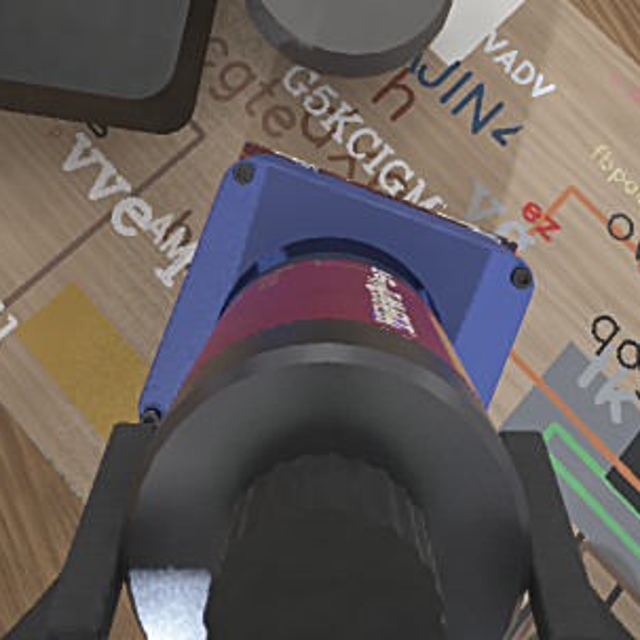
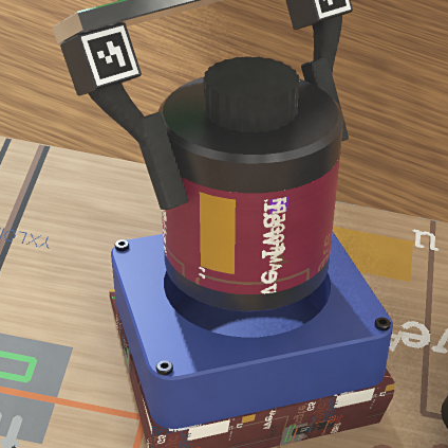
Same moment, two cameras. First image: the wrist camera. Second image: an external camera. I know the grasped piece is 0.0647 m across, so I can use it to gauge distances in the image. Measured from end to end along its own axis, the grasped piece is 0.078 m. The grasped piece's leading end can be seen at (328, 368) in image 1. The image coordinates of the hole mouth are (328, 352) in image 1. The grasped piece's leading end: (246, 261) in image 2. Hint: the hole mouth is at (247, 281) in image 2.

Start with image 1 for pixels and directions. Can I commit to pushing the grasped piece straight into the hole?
Yes. It's lined up and straight, so push it straight in.
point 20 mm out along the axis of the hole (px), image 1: (328, 384)
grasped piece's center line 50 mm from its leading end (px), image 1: (326, 489)
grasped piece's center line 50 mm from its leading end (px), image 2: (249, 150)
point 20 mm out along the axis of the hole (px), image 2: (248, 240)
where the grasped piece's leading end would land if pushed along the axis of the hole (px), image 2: (246, 280)
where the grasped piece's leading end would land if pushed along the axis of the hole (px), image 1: (328, 354)
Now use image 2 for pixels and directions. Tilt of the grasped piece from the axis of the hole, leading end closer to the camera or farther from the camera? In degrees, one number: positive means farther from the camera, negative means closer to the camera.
-0.1
